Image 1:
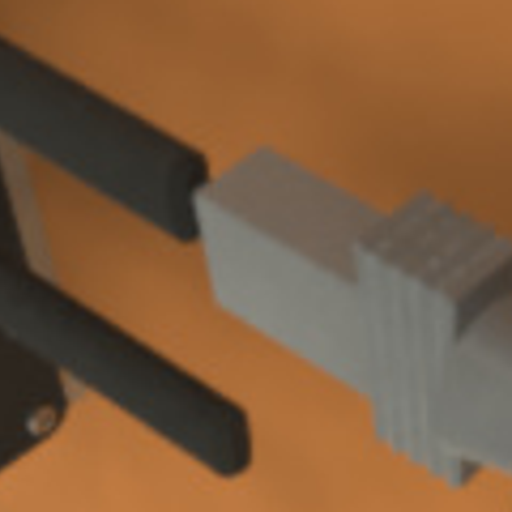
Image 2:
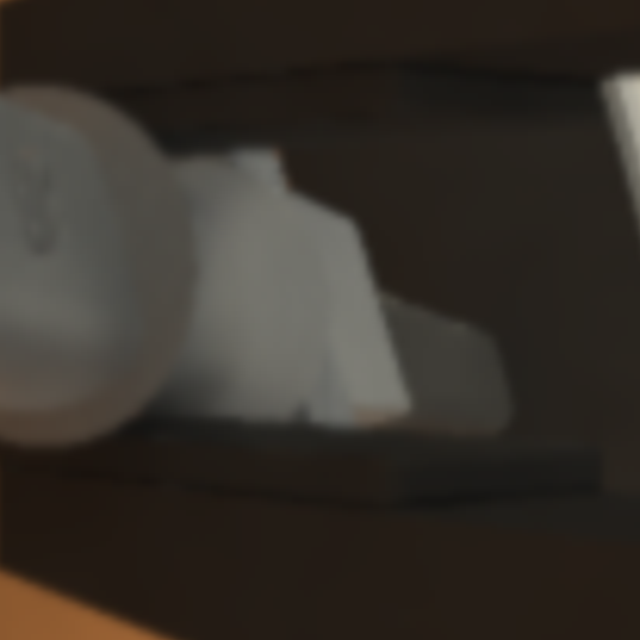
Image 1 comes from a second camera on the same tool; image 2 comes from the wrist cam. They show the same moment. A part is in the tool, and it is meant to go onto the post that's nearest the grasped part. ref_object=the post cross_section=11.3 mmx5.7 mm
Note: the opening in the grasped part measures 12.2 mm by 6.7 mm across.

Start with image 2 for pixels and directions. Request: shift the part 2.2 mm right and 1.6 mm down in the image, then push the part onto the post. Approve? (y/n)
No. Roll the part 2° clockwise, as seen from its back end. Then make that move, and push it straight on.
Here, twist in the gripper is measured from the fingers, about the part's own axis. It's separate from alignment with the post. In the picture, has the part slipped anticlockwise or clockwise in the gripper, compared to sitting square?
anticlockwise
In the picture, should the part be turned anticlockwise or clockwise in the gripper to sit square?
clockwise
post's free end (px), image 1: (200, 203)
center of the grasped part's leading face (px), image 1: (239, 225)
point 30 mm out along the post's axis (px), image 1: (422, 336)
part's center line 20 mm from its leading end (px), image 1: (384, 311)
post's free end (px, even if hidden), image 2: (358, 356)
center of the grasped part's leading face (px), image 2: (320, 334)
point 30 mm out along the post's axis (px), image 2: (262, 335)
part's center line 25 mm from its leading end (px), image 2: (236, 313)
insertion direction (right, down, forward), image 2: [0.35, 0.08, 0.93]
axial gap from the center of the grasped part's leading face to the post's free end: 3.4 mm
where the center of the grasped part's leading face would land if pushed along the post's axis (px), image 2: (329, 336)
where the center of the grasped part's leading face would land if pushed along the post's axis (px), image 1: (215, 211)
